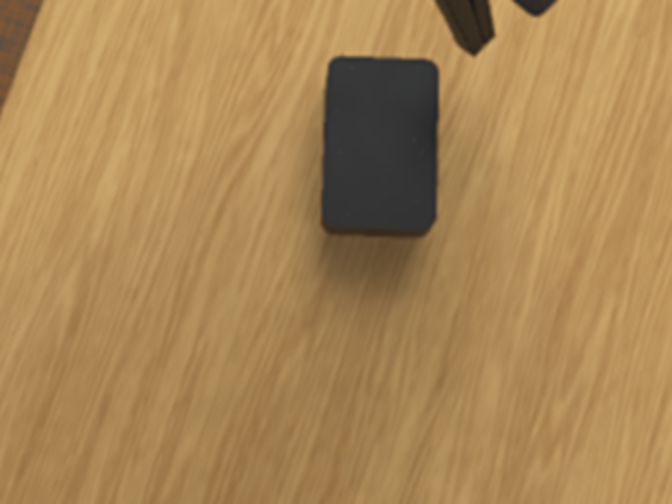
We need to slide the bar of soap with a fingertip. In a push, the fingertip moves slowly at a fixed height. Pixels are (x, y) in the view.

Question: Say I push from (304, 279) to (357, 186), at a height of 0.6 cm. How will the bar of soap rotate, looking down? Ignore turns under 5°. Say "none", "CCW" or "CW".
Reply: none
